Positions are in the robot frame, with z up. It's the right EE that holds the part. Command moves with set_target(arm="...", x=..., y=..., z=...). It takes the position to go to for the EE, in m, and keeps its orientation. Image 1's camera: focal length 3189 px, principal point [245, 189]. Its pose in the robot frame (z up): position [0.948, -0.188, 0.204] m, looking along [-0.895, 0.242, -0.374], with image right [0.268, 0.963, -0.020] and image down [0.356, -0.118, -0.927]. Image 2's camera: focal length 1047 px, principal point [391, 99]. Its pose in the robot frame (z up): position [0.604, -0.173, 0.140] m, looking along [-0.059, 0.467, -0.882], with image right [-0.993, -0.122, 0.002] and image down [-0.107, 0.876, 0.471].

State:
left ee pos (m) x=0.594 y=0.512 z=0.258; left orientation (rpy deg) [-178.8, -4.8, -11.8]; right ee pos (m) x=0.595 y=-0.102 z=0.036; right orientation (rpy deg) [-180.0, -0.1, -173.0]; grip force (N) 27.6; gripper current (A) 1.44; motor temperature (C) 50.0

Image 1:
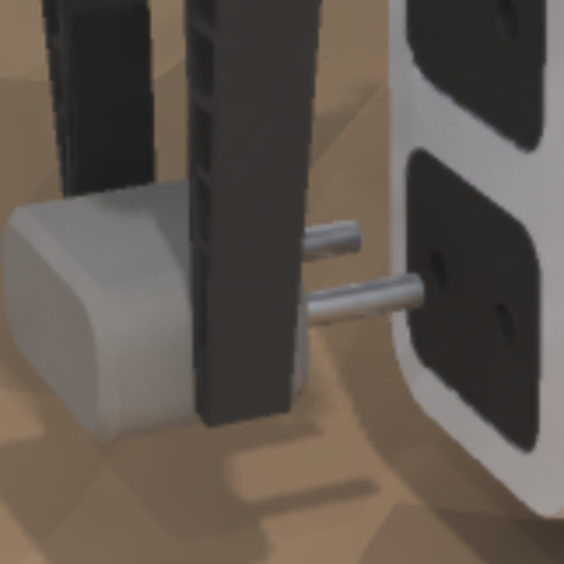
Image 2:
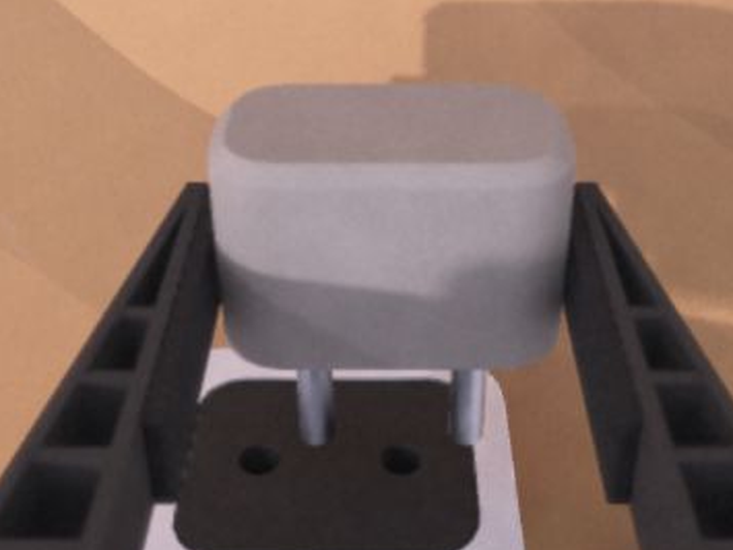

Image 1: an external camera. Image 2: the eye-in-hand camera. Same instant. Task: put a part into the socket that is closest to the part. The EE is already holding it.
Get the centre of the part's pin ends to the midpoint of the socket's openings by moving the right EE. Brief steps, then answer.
Now at x=0.595 y=-0.102 z=0.036
Move by x=0.007 y=0.008 z=-0.003
x: 0.595 + 0.007 = 0.602
y: -0.102 + 0.008 = -0.094
z: 0.036 - 0.003 = 0.033
Answer: set_target(arm="right", x=0.602, y=-0.094, z=0.033)

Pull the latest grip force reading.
27.6 N

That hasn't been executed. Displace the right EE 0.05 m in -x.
set_target(arm="right", x=0.545, y=-0.102, z=0.036)
